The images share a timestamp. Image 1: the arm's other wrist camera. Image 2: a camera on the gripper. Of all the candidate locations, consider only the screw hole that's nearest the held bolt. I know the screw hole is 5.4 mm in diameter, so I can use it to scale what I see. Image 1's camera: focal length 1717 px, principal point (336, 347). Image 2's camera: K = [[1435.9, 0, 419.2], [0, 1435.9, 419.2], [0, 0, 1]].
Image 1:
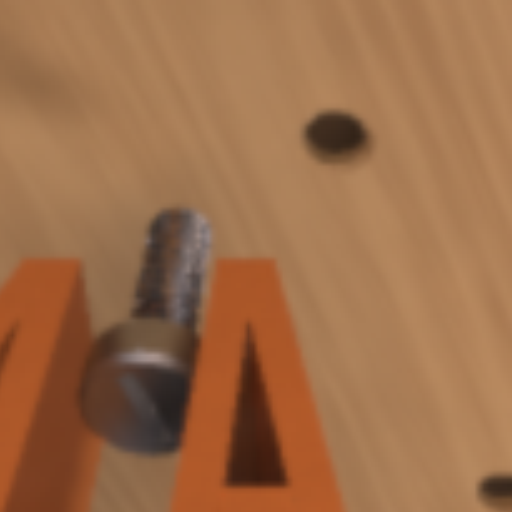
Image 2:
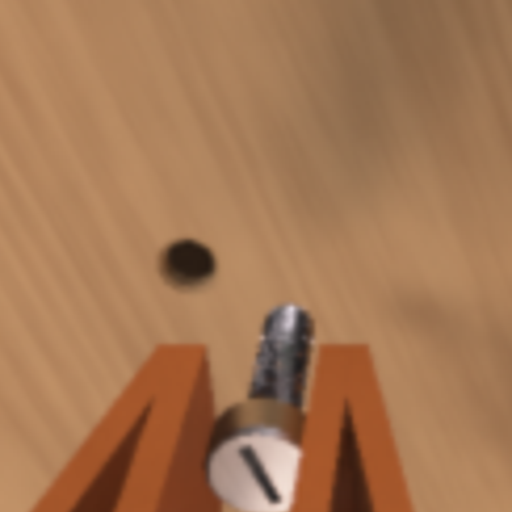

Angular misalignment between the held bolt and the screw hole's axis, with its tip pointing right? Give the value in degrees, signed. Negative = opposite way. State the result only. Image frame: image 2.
-1
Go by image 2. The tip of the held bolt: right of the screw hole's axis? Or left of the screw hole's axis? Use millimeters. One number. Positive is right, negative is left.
11
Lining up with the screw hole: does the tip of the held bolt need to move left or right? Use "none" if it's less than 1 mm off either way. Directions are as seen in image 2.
Left
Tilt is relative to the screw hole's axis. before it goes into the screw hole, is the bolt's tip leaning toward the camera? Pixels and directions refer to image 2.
yes
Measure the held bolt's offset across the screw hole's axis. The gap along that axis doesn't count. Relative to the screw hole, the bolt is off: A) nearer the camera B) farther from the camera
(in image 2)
A
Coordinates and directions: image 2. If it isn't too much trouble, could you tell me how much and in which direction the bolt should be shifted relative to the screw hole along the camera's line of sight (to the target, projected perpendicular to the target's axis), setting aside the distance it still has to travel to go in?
4 mm away from the camera
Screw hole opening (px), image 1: (334, 142)
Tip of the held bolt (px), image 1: (180, 231)
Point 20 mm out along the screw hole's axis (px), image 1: (325, 295)
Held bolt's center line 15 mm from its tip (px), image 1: (157, 349)
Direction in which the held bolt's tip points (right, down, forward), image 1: [0.04, -0.62, 0.79]
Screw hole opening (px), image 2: (189, 266)
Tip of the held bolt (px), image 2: (289, 324)
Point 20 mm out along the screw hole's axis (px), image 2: (150, 374)
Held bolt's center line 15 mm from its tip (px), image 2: (270, 424)
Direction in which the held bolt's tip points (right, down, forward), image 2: [0.04, -0.62, 0.79]
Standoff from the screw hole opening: 12 mm
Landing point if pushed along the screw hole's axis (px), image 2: (303, 264)
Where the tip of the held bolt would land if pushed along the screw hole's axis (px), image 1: (194, 146)
